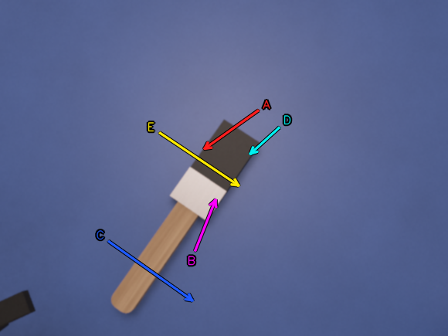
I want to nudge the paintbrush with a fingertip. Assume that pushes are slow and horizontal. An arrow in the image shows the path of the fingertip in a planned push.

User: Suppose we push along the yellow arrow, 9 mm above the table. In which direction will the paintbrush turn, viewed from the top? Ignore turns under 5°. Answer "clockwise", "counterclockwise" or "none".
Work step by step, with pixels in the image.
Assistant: The push goes from [159, 132] to [238, 185].
In the image, it goes mostly right.
The center of mass is at [189, 207].
The push's line passes above the center of mass.
Pushing right, above the center of mass, turns it clockwise.
Answer: clockwise
